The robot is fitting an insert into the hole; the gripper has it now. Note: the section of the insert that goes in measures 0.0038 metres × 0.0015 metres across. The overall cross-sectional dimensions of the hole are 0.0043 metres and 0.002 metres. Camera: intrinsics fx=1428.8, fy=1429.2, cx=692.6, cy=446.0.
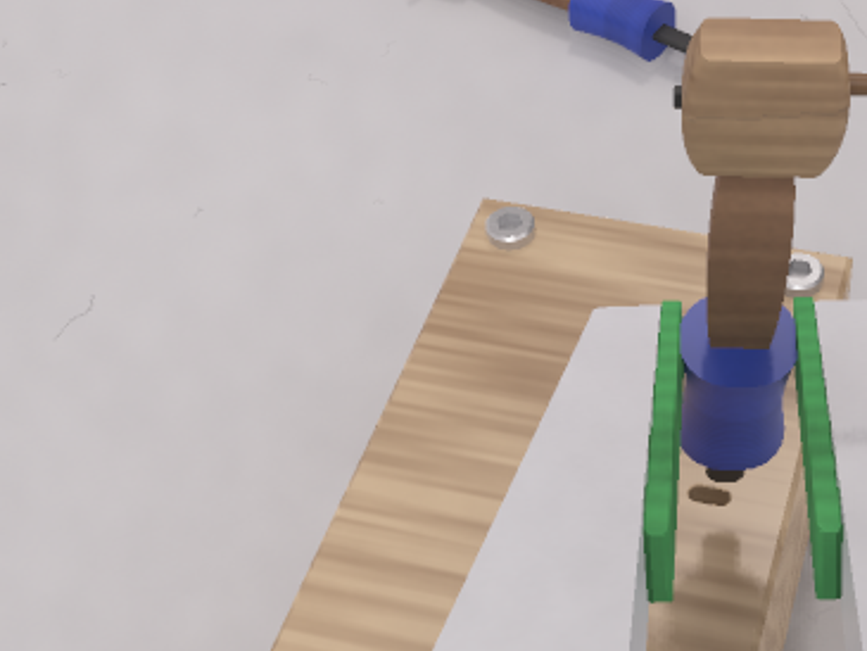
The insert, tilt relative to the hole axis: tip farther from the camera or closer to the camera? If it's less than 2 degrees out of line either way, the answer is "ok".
Farther
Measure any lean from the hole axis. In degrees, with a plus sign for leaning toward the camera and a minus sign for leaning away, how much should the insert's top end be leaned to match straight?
-9°
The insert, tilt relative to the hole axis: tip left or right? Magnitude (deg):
3 degrees left
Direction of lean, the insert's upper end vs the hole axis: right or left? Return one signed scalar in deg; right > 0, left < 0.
3
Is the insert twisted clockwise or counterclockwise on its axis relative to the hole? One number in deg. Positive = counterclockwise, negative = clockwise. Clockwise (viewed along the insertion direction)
13
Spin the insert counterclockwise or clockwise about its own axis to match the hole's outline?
Clockwise
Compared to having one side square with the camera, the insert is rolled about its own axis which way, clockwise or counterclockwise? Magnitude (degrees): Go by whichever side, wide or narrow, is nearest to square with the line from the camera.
6 degrees counterclockwise
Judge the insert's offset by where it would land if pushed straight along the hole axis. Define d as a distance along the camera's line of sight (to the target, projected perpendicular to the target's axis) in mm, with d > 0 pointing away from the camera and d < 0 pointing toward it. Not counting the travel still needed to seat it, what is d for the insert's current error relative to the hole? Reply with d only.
-2
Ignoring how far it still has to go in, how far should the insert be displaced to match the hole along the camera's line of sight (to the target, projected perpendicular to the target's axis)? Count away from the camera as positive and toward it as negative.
+2 mm
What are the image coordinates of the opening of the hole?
(709, 495)
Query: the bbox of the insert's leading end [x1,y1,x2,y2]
[710, 471, 739, 482]
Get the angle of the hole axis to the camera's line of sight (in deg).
35
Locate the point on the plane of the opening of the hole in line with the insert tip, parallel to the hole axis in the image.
(724, 508)
